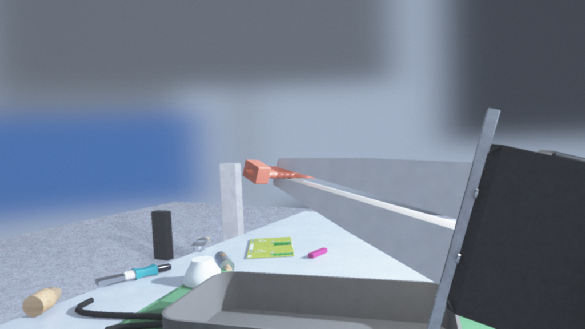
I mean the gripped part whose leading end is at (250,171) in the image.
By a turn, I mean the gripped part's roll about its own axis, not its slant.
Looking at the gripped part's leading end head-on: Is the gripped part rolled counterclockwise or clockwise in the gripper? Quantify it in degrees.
Clockwise, 6 degrees
